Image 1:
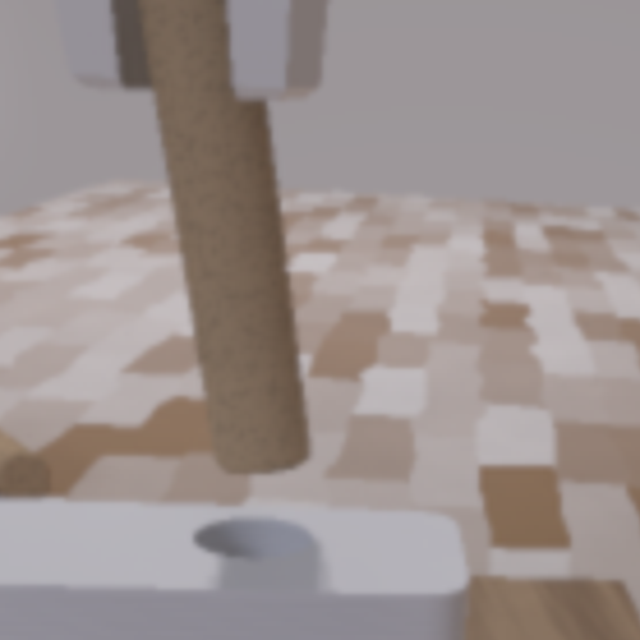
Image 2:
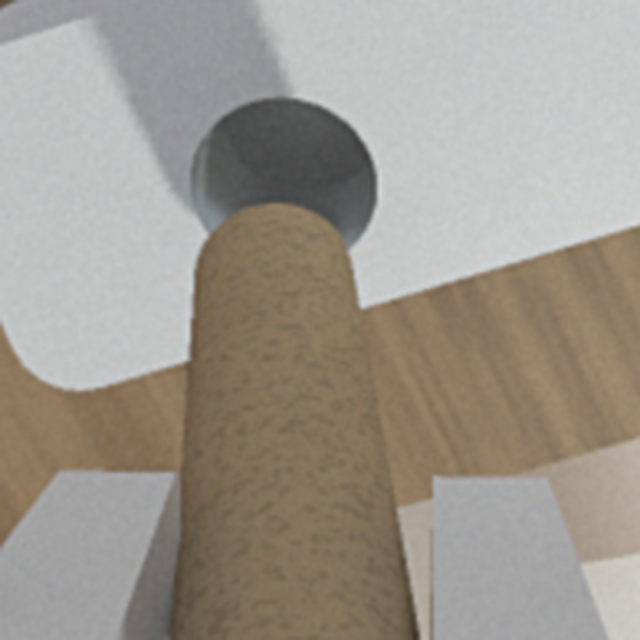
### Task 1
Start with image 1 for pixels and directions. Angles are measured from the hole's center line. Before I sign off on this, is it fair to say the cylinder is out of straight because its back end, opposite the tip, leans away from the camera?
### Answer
Yes
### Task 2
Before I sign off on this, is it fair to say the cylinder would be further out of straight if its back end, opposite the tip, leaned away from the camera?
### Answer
Yes
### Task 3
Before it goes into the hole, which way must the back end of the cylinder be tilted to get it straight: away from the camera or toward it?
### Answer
The back end must be tilted 2° toward the camera.
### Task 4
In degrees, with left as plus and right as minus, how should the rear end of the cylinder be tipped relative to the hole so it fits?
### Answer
-7°
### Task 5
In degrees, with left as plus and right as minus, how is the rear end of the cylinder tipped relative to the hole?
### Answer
+7°
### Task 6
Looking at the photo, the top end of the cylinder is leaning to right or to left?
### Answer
left
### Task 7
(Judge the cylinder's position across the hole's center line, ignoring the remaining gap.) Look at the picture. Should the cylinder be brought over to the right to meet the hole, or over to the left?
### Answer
left
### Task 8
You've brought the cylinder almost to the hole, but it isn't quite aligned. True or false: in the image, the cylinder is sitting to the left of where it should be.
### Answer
False
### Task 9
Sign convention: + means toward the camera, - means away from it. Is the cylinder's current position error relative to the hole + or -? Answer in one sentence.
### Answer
The error is -.
